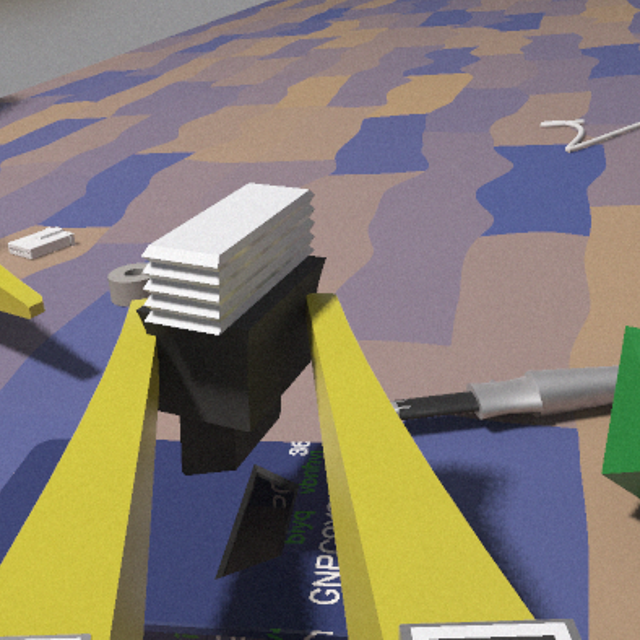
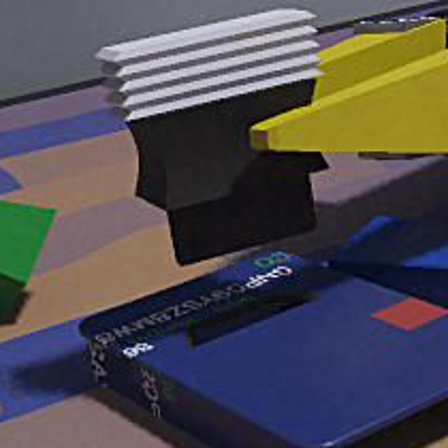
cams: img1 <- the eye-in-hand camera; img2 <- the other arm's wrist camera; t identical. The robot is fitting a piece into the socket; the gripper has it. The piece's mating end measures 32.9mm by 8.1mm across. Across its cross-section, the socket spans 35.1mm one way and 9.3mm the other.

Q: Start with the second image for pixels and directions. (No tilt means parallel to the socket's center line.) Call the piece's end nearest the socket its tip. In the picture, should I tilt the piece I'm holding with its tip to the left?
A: Yes
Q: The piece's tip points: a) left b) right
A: b
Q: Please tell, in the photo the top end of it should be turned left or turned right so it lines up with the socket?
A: right
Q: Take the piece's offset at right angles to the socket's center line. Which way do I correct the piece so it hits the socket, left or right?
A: left
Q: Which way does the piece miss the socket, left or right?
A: right
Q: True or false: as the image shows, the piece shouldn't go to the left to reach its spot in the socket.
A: False
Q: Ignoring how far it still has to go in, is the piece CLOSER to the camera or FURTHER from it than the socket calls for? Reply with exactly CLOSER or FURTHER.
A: CLOSER
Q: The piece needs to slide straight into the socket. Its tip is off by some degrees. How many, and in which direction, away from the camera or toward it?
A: 4 degrees, toward the camera.
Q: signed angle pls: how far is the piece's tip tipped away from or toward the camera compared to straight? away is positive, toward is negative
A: -4°
